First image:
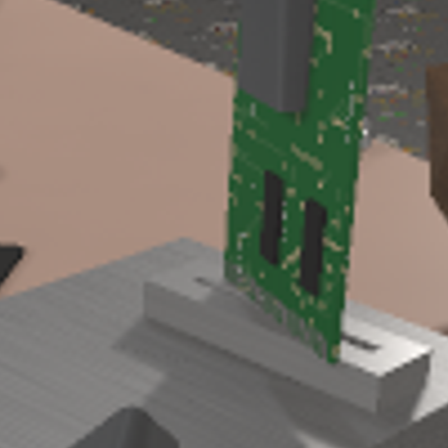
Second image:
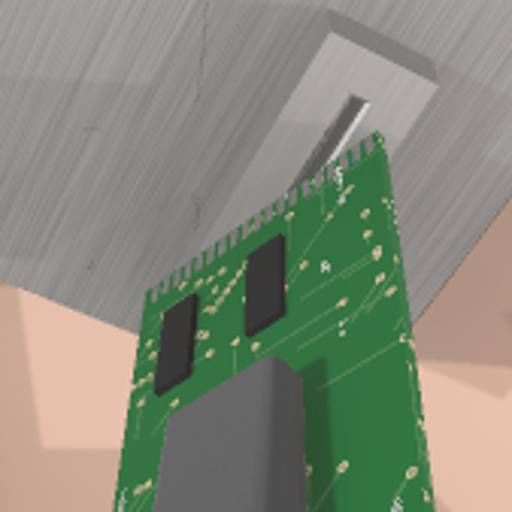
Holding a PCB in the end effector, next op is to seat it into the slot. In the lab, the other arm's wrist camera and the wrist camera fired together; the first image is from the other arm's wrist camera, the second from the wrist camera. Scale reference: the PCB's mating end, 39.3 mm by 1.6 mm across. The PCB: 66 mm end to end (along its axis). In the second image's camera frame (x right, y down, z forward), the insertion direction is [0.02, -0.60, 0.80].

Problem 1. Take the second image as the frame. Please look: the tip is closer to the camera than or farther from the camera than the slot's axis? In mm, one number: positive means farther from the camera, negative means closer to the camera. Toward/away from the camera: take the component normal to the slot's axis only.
-0.5
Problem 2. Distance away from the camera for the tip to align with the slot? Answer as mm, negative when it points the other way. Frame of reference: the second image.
0.5
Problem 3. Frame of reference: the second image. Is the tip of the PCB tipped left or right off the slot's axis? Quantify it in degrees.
0°
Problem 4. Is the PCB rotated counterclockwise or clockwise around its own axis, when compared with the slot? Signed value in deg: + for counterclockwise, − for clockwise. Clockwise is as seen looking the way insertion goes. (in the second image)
-22
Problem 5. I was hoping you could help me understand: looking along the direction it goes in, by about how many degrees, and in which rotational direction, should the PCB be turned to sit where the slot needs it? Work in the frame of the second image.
22° counterclockwise
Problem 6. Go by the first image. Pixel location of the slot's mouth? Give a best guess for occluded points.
(284, 313)
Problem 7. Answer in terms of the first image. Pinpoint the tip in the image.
(277, 318)
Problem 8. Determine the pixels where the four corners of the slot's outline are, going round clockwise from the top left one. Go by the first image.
(196, 280), (203, 278), (378, 347), (371, 351)
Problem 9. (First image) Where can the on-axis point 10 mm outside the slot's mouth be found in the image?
(288, 259)
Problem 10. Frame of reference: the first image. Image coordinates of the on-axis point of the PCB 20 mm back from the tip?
(286, 208)
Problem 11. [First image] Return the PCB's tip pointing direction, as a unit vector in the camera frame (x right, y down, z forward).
[-0.09, 0.86, 0.50]
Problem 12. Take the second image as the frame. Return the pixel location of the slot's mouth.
(282, 220)
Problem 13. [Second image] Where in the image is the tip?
(259, 217)
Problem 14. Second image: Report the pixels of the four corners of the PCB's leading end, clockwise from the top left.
(146, 290), (376, 129), (383, 138), (154, 297)
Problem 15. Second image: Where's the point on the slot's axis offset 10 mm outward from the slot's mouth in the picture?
(282, 266)
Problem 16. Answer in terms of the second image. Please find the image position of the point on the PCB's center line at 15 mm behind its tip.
(257, 288)
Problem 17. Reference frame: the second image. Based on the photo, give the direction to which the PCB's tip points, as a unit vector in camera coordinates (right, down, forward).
[0.02, -0.60, 0.80]
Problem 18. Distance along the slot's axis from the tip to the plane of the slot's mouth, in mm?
0.2 mm
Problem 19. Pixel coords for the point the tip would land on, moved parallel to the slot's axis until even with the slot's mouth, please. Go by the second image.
(259, 217)
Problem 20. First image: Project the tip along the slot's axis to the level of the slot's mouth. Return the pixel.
(277, 319)
